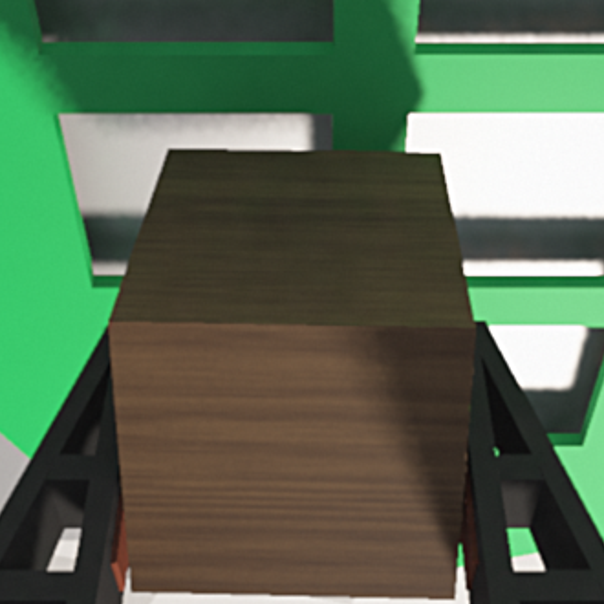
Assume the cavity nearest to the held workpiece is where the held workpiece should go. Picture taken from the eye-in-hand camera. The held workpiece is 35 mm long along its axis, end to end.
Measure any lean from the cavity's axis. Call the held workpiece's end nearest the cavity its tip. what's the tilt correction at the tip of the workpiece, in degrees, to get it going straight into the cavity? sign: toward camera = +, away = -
+19°

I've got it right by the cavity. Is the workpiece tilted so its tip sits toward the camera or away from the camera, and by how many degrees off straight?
Tip away from the camera, 19°

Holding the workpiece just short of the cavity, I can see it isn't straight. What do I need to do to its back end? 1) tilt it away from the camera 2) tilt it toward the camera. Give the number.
1

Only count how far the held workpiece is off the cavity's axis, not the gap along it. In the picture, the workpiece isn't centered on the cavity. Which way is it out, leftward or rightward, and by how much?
Rightward, 14 mm

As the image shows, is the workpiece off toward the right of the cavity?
Yes

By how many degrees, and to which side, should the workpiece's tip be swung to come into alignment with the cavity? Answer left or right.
3 degrees, left

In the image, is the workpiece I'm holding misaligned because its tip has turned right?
Yes

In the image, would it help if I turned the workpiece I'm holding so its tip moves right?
No
